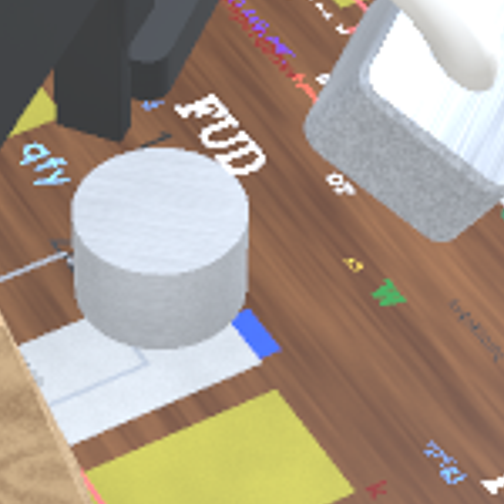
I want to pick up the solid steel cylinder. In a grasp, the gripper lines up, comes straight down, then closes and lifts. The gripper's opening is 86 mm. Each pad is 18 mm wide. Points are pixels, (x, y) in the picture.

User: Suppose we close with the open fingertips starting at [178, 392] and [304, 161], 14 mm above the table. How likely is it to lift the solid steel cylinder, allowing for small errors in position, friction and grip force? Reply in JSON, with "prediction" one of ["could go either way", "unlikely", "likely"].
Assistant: {"prediction": "could go either way"}
